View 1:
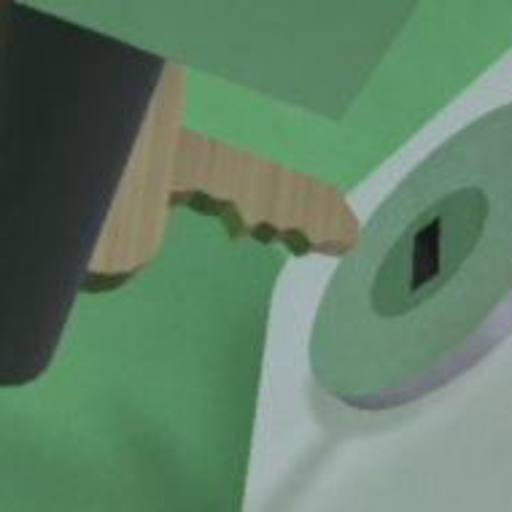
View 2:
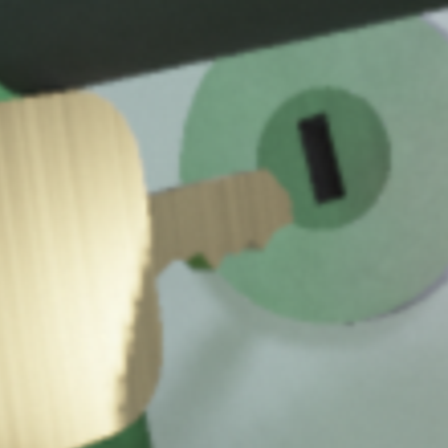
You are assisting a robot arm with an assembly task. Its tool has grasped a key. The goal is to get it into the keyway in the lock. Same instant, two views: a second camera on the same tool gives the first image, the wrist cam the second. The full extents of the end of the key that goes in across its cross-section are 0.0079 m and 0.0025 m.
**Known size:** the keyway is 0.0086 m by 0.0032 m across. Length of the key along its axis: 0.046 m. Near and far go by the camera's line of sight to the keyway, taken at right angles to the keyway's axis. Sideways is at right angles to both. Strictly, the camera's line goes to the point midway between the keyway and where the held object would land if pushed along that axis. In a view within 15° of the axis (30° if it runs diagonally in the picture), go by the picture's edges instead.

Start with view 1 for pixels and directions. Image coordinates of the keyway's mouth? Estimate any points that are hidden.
[426, 253]
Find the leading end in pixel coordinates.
[349, 240]
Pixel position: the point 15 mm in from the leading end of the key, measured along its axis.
[213, 189]
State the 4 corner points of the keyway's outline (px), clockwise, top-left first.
[414, 235], [441, 214], [439, 273], [411, 293]
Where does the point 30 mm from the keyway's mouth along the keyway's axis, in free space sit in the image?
[195, 85]
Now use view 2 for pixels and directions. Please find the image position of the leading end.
[279, 209]
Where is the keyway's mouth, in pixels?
[321, 158]
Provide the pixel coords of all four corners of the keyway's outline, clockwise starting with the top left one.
[296, 121], [326, 110], [347, 197], [316, 206]
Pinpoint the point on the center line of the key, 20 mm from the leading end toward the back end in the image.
[135, 247]
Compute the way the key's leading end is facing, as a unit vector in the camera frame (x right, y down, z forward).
[0.76, -0.15, 0.63]
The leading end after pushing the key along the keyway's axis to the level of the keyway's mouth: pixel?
[331, 211]
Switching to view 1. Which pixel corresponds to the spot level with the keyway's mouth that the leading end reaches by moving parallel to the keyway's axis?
[422, 291]
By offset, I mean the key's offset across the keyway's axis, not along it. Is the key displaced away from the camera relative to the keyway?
No
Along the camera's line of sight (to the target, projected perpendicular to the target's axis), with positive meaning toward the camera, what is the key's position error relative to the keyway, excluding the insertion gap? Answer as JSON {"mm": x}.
{"mm": 4}
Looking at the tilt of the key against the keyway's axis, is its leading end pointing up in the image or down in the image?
Up
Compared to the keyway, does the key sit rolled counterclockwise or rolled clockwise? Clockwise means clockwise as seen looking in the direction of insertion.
Clockwise
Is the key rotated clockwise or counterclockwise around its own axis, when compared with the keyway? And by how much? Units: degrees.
12° clockwise
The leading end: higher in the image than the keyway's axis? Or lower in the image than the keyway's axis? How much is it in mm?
3 mm lower
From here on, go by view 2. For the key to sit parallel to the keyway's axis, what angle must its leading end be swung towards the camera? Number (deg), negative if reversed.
-5
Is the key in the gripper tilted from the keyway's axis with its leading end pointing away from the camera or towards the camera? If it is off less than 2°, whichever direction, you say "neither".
Towards
